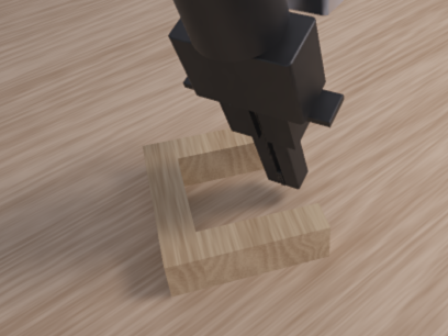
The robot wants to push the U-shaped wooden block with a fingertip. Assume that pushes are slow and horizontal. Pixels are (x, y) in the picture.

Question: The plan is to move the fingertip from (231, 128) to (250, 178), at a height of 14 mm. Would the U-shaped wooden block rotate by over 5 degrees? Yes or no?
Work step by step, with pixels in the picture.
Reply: In the picture, it goes mostly down.
The center of mass is at (215, 201).
The push's line passes right of the center of mass.
Pushing down, right of the center of mass, turns it clockwise.
Answer: Yes
